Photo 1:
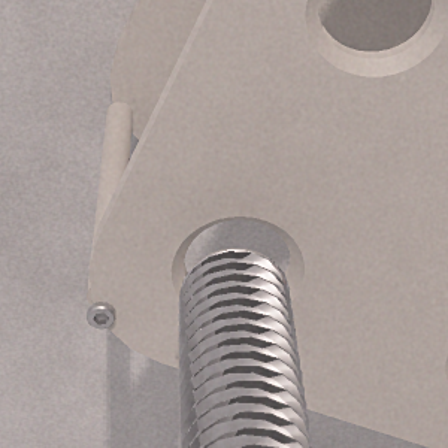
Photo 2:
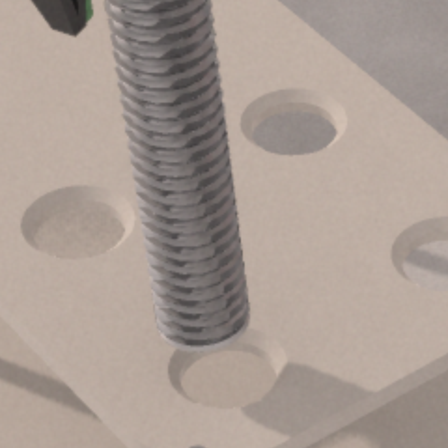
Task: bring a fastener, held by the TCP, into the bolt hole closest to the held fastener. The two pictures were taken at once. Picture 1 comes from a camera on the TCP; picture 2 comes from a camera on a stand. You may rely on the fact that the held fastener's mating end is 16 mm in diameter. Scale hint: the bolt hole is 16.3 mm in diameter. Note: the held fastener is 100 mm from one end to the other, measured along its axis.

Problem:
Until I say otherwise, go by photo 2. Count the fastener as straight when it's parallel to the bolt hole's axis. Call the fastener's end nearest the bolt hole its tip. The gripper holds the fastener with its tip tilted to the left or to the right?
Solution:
The tip is tilted to the right.
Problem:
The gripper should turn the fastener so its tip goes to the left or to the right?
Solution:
So the tip goes to the left.
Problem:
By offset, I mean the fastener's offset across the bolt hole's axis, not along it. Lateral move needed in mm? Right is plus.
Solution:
3.4 mm
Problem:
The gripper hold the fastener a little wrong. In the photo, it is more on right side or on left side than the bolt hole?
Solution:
Left side
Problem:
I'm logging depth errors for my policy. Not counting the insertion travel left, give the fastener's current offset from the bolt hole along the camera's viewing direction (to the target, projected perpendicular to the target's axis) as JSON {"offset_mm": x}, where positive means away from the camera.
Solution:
{"offset_mm": 1.2}
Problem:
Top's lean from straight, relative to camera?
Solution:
3° away from the camera.
